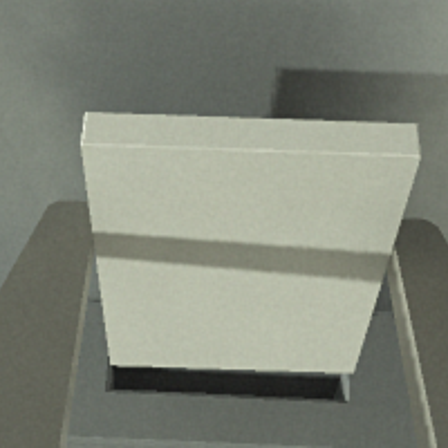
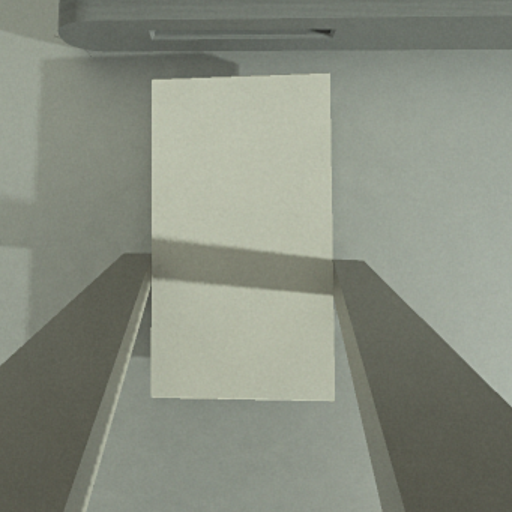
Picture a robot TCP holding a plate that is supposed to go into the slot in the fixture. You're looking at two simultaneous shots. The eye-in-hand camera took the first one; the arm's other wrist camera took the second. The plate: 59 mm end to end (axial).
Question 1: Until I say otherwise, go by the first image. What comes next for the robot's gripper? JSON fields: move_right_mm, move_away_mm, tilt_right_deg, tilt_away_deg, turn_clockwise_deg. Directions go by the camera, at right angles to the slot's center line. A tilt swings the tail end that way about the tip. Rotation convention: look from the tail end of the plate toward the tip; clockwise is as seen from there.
{"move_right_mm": 0.0, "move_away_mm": 0.1, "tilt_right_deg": 2, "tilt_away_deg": 2, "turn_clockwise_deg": 0}
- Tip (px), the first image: [232, 355]
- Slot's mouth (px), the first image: [228, 378]
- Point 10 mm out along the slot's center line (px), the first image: [233, 350]
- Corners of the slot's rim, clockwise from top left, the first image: [112, 358], [344, 369], [345, 398], [109, 387]
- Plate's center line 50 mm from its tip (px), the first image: [247, 176]
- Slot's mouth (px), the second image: [240, 34]
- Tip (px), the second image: [239, 78]
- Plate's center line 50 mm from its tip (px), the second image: [241, 350]
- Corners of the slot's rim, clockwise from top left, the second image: [152, 31], [332, 30], [329, 37], [154, 38]
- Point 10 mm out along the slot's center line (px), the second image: [239, 87]
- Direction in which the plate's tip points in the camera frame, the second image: [0.00, -1.00, 0.07]
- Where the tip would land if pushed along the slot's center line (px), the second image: [240, 34]
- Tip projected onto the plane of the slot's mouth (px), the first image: [228, 379]
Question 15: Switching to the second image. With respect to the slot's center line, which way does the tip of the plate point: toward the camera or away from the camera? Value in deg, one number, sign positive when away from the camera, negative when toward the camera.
1
